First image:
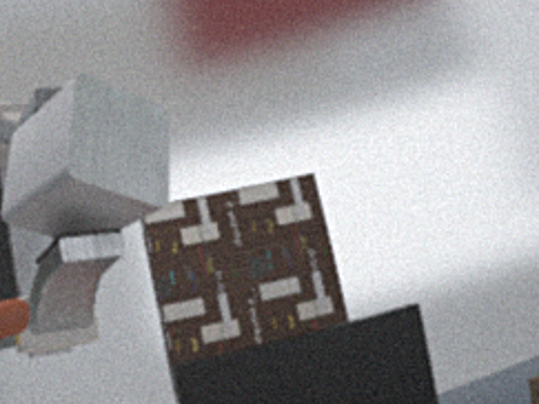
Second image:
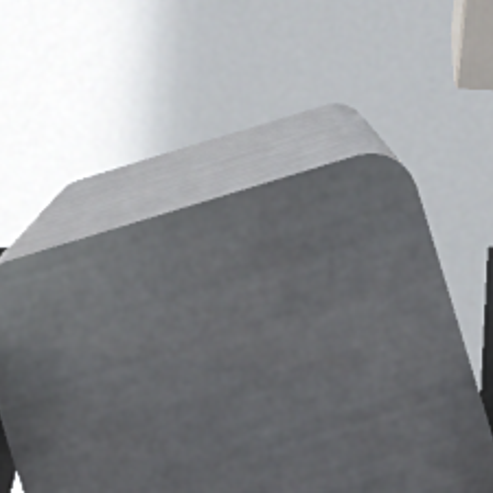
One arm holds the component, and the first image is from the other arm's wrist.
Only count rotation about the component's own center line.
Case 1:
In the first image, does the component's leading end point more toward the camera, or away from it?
toward
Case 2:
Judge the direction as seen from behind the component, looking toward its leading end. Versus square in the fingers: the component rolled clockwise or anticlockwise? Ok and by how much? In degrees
anticlockwise, 17 deg
